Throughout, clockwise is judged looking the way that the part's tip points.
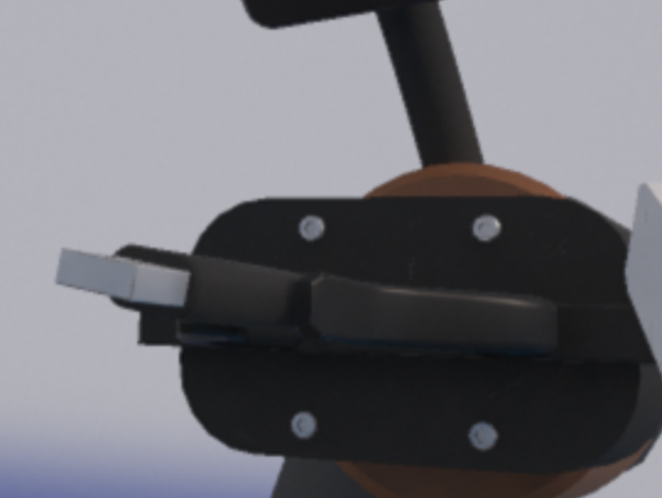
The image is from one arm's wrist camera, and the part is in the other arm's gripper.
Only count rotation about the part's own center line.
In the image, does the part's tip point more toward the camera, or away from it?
toward
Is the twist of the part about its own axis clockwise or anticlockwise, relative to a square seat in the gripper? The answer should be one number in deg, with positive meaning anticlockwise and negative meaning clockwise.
10
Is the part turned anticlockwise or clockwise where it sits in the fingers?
anticlockwise
